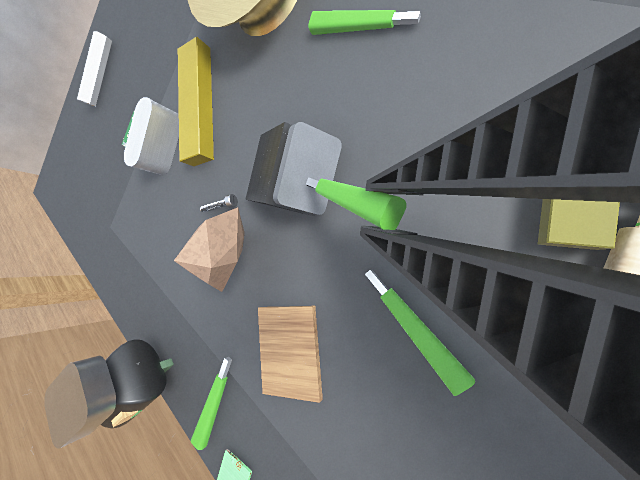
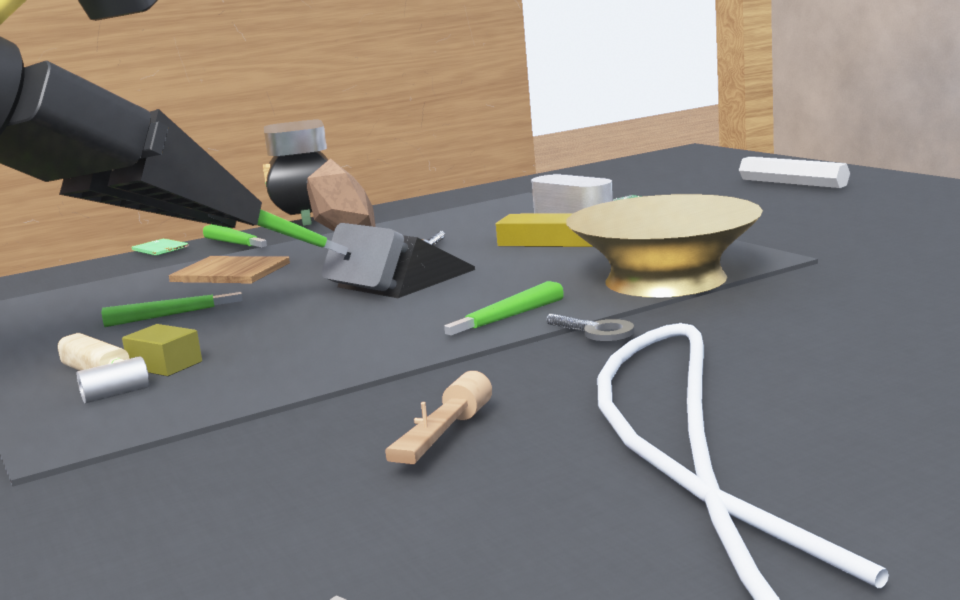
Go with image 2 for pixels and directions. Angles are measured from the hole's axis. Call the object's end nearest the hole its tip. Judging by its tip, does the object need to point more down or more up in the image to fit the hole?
down

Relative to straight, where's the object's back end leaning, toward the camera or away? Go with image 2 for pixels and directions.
It's leaning away from the camera.

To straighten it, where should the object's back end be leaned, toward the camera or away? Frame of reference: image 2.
It should be leaned toward the camera.

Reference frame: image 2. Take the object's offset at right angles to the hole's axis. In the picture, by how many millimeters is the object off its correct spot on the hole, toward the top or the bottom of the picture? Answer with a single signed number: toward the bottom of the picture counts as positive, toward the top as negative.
-2.0 mm

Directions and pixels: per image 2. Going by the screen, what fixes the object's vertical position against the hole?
Bring it lower

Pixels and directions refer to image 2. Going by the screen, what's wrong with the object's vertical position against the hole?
It's high
